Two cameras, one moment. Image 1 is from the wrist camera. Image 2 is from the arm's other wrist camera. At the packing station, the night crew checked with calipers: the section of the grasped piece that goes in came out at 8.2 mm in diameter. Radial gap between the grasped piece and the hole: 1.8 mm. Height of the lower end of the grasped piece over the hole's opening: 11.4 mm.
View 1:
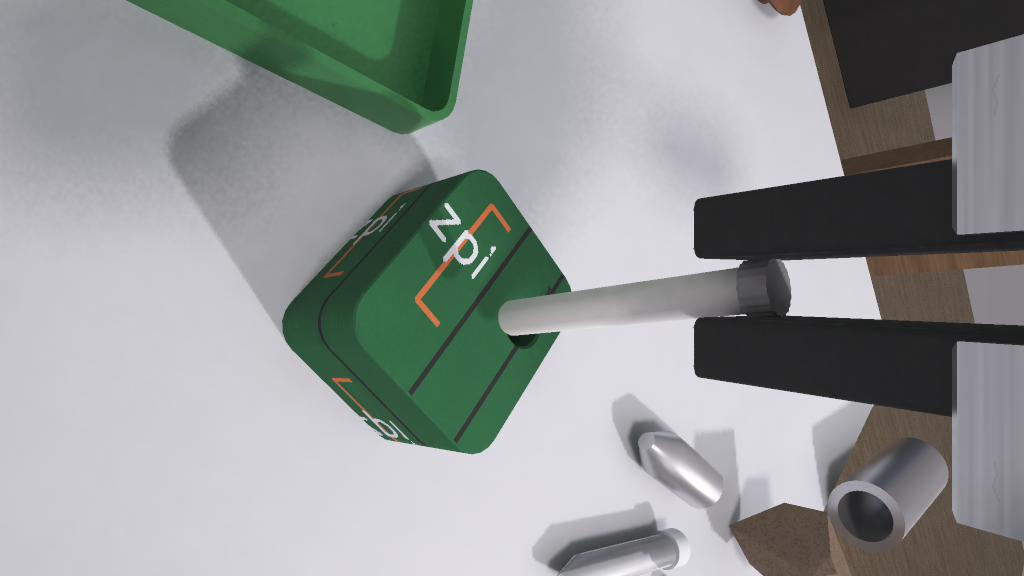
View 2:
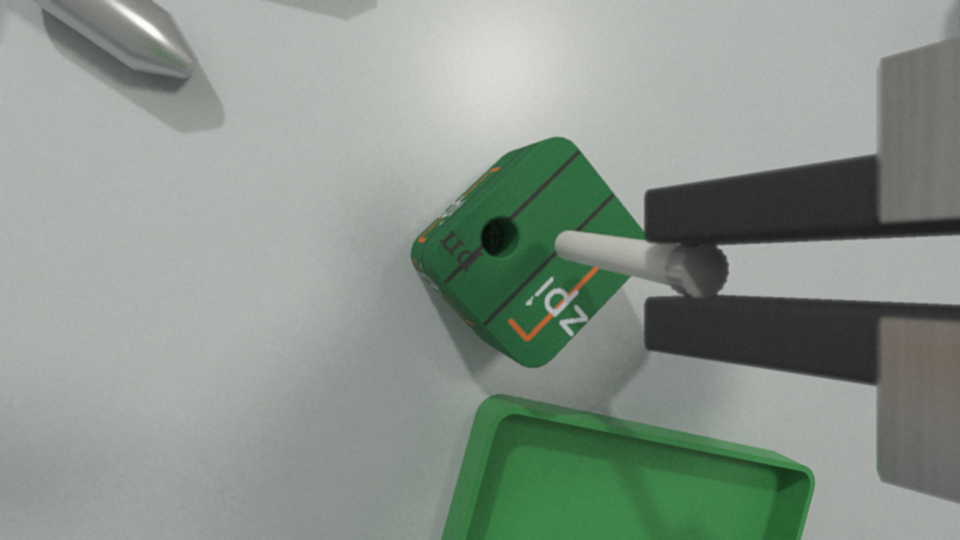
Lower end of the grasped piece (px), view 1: (509,318)
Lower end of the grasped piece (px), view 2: (566,245)

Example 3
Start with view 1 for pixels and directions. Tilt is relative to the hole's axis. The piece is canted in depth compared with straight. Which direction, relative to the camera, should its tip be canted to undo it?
Away from the camera

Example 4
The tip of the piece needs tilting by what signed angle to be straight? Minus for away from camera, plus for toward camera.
-2°
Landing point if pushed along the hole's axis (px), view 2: (550,243)
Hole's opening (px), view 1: (523,323)
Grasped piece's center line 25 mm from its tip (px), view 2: (607,252)
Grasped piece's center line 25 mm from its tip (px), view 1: (595,308)
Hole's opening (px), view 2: (501,238)
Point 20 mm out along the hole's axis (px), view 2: (526,239)

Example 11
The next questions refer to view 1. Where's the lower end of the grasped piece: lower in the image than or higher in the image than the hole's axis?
Higher
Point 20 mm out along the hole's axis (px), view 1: (582,320)
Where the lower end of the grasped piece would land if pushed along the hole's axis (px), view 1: (477,320)
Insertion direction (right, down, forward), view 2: [-0.29, -0.07, 0.95]

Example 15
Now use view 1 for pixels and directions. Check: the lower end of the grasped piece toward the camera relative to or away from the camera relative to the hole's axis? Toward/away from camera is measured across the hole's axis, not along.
Toward

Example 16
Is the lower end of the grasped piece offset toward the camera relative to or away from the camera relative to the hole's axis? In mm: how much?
Toward, 16 mm

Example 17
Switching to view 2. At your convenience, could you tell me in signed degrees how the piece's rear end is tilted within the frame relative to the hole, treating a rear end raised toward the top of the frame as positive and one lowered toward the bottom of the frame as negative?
-3°

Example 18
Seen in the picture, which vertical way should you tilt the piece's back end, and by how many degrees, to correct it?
Up, 3°
